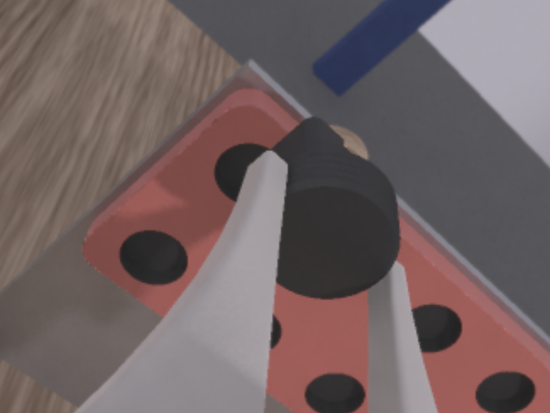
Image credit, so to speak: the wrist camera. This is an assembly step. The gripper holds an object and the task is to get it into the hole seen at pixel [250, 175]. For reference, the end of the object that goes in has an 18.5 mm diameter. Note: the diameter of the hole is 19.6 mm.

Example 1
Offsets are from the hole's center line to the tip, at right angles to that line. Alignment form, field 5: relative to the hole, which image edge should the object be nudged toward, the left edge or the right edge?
Left edge

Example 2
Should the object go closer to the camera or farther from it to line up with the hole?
Farther
